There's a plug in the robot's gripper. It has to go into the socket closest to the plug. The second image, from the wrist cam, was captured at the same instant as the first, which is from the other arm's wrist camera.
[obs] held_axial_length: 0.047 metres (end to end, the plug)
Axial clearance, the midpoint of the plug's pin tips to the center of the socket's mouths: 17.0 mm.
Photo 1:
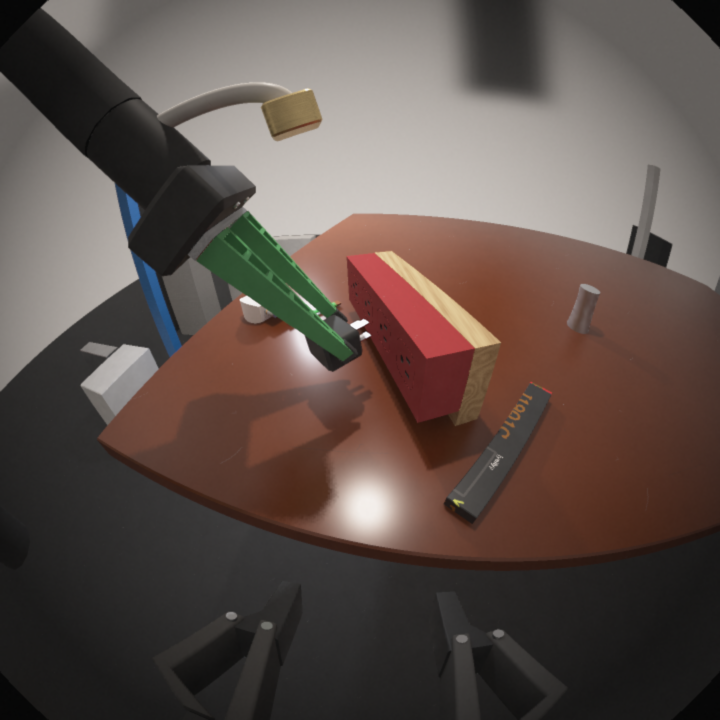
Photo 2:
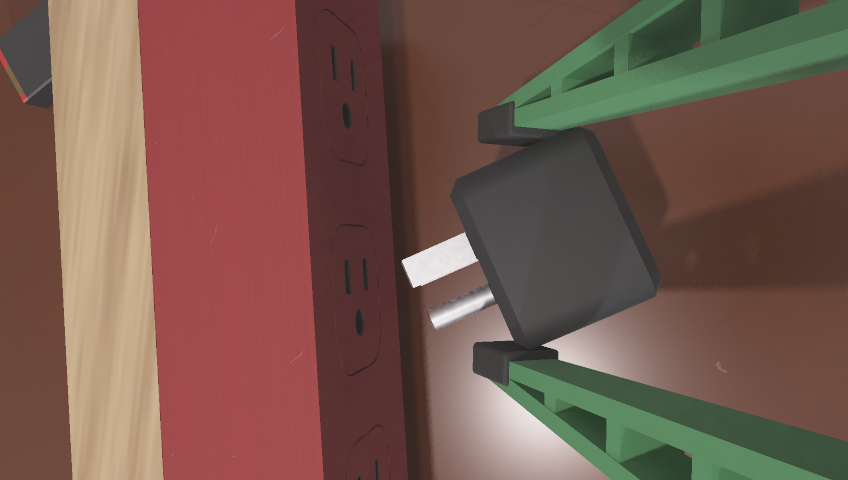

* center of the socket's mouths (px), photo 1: (383,330)
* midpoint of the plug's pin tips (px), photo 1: (364,325)
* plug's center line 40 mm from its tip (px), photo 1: (323,347)
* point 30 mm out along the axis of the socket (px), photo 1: (349,336)
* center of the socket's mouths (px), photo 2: (358,297)
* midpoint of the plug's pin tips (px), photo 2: (419,295)
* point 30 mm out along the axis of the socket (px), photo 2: (484,290)
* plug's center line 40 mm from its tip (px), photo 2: (589,221)
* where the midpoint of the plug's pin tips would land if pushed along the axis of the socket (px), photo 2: (346,299)
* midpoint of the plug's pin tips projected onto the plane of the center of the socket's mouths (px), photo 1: (383,322)
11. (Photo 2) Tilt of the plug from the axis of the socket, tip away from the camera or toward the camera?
toward
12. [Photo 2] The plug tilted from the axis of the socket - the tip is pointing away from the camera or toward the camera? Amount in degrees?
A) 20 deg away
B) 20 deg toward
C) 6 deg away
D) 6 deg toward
D
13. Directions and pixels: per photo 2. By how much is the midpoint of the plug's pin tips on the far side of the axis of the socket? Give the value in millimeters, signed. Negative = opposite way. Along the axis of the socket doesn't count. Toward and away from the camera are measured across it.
-7.8
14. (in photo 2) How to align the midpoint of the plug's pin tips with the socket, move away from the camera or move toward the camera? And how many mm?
away, 7.8 mm
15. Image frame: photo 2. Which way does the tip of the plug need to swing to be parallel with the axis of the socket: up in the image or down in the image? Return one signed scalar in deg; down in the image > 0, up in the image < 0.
-21
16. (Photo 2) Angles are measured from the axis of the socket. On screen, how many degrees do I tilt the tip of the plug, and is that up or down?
21°, up
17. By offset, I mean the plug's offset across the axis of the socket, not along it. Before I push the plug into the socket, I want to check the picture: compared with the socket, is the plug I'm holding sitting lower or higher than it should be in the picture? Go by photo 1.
higher
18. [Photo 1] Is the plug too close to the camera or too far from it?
Too close
